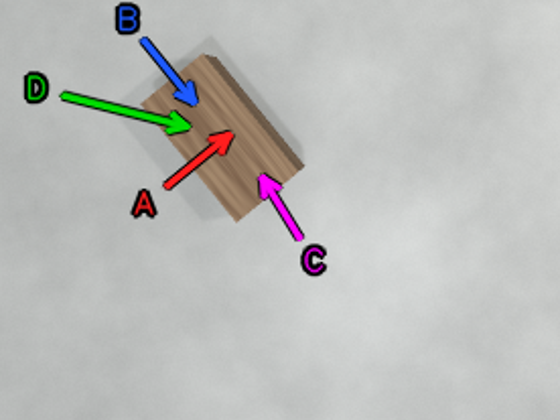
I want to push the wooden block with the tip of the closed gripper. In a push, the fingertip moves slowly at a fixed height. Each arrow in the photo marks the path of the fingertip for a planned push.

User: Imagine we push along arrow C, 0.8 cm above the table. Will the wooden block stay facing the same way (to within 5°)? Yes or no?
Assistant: Yes
